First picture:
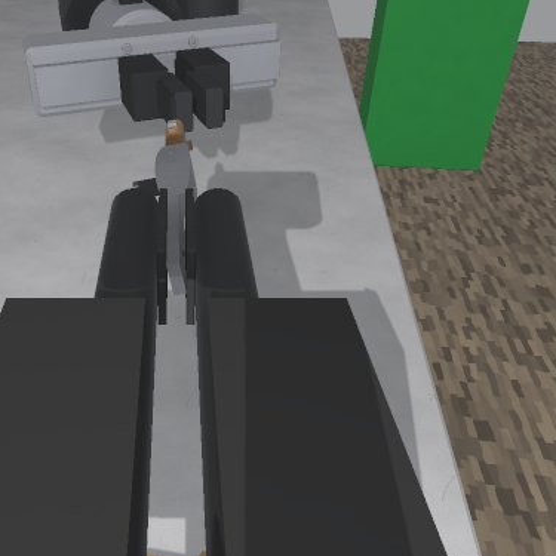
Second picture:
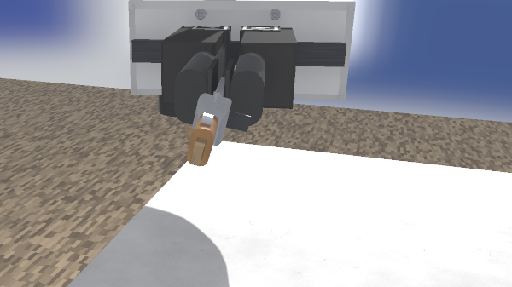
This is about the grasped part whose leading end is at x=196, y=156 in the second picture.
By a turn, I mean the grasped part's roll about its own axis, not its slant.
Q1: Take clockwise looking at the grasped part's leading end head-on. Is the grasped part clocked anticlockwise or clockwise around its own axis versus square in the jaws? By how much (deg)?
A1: 11° clockwise
